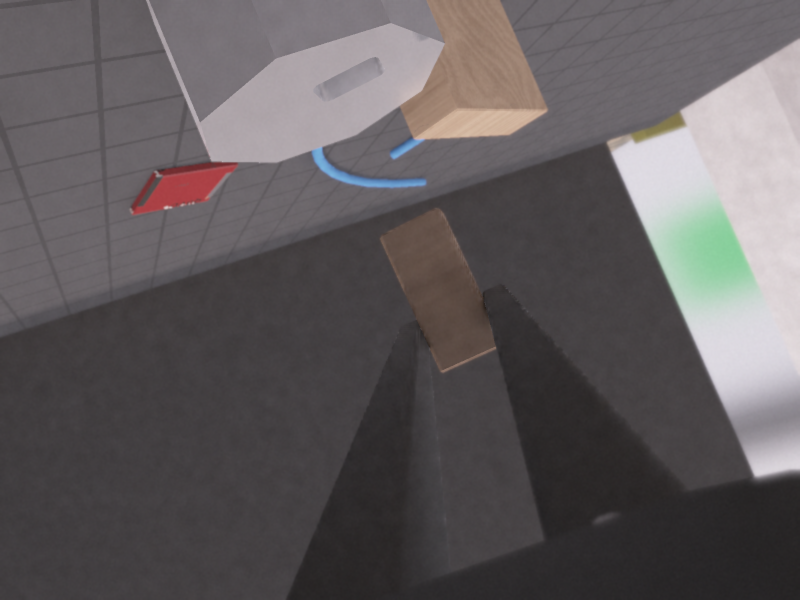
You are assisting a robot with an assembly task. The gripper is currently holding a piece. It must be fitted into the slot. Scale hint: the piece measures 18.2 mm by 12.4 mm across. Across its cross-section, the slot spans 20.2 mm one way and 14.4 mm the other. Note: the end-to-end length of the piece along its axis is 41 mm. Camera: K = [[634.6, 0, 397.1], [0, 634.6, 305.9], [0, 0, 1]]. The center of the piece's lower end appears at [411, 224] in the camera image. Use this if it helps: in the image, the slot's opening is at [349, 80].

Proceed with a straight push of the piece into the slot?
Not yet. Tilt the piece's tail end 4.3° away from the camera, pivoting on its tip. Shift the piece 1.2 mm away from the camera. Then slide it straight in.
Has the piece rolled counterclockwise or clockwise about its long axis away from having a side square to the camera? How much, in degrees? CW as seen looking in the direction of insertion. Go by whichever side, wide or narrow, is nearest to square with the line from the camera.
Counterclockwise, 5.8°
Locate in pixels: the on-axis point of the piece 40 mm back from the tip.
[472, 356]
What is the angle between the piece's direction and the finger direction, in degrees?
65.6°
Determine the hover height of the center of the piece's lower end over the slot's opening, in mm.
44.7 mm
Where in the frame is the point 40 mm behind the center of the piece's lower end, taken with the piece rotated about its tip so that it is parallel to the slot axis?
[468, 357]
